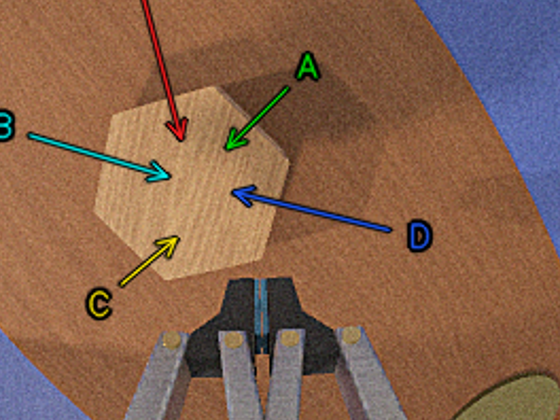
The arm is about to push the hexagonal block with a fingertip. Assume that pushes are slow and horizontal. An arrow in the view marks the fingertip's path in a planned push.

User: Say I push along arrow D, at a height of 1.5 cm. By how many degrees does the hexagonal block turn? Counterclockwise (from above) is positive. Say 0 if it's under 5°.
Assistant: 0
